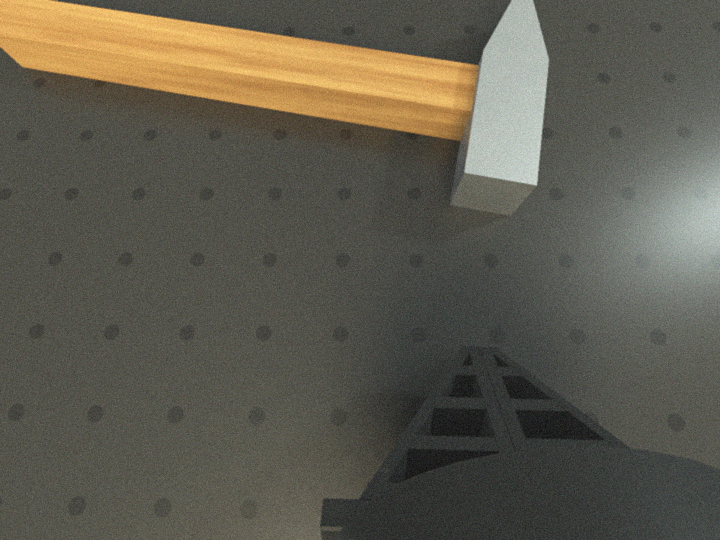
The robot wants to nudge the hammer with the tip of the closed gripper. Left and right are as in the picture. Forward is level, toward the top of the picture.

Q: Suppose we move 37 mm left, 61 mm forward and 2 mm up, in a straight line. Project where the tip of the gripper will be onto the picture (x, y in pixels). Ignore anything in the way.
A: [359, 191]

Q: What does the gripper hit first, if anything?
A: Nothing
